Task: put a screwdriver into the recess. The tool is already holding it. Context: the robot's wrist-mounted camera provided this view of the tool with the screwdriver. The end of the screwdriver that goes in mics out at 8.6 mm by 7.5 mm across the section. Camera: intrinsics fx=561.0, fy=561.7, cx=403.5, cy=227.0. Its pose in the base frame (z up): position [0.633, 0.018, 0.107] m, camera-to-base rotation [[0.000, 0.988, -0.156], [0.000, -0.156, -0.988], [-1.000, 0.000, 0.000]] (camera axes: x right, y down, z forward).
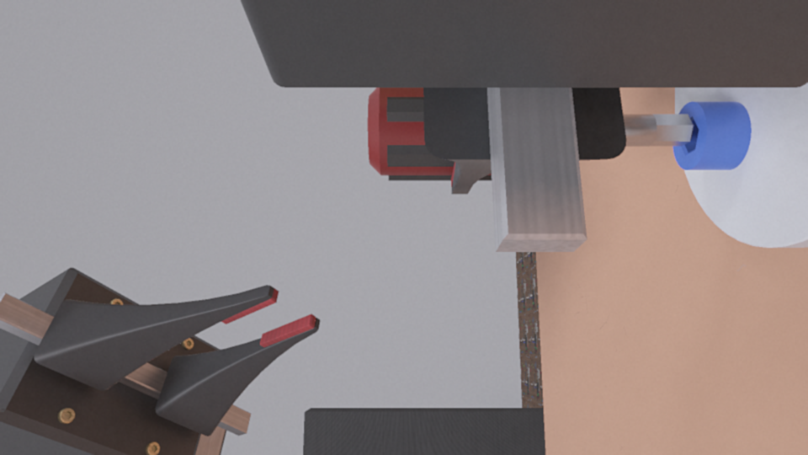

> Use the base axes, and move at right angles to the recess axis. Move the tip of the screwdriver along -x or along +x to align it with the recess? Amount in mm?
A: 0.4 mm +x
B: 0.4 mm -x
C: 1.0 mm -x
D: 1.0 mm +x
D

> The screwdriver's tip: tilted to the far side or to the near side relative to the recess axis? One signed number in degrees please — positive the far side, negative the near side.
0

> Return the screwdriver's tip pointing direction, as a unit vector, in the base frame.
[0.00, 0.00, -1.00]

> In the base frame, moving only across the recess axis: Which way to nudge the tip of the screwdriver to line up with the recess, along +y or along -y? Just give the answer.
-y

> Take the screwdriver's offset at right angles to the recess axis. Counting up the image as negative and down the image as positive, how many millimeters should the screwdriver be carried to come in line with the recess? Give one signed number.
+1.6 mm

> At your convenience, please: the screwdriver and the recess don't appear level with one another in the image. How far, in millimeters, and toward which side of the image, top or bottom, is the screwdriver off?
Toward the top, 1.6 mm

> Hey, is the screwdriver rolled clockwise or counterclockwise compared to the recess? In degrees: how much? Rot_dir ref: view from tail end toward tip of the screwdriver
0°

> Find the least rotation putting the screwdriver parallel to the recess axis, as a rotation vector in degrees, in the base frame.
[0, 0, 0]

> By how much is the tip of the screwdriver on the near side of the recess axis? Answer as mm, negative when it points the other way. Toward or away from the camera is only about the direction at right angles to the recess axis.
1.4

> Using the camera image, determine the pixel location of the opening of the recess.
(688, 136)

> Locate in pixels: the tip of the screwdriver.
(686, 130)

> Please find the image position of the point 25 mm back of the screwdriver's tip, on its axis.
(593, 130)

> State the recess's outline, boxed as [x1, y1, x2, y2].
[680, 119, 697, 152]

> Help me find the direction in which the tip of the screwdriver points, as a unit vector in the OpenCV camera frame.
[1.00, 0.00, 0.00]

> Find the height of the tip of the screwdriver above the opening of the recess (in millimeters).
1.4 mm

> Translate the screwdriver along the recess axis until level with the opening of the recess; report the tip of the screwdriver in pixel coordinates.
(691, 130)

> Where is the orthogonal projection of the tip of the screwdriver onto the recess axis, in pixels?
(683, 136)

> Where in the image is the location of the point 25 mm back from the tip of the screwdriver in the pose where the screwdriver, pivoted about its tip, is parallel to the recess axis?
(593, 130)
